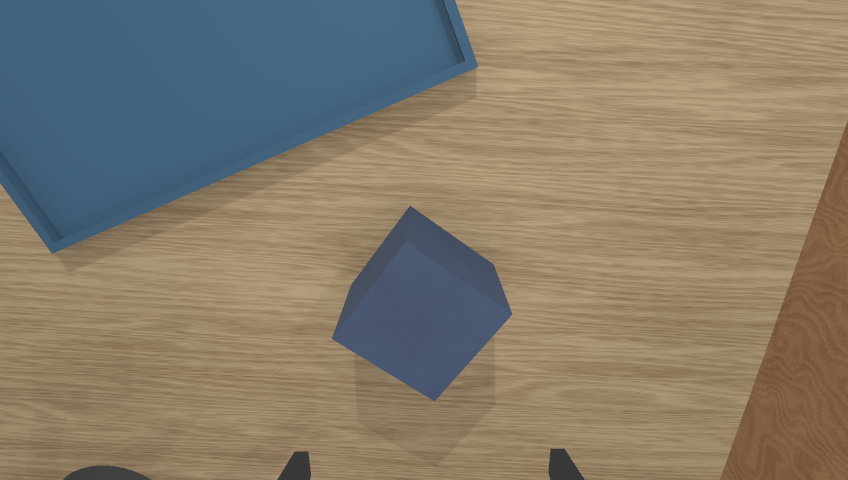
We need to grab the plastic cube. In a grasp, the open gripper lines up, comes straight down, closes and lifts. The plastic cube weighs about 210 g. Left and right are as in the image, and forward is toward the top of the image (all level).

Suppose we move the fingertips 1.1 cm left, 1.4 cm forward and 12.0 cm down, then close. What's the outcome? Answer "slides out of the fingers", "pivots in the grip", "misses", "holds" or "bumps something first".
slides out of the fingers
